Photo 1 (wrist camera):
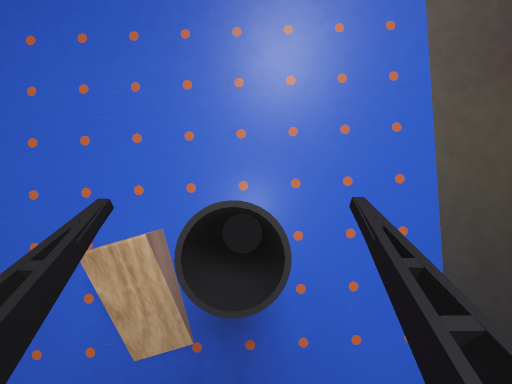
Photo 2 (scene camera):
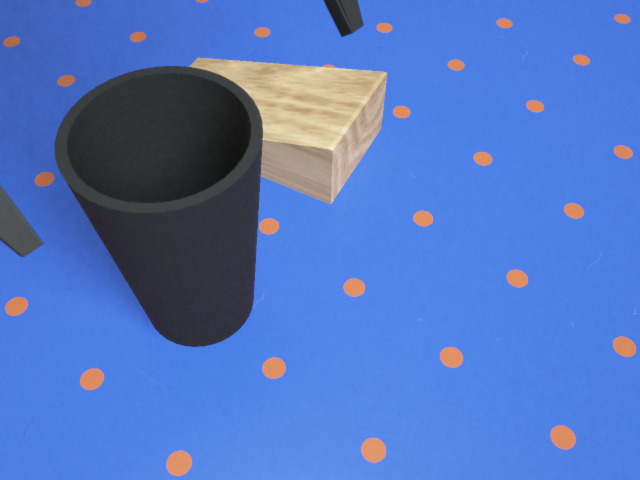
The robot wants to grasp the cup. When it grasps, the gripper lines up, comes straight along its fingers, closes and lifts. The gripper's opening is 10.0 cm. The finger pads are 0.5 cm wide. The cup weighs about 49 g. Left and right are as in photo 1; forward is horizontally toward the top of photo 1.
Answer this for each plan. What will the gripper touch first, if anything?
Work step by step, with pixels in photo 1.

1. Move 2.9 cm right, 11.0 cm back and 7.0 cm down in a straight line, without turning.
Path of the gripper's tip: (231, 202) to (282, 356)
Height above the table: 11.7 cm to 4.7 cm
Nothing is in the way.
Answer: Nothing
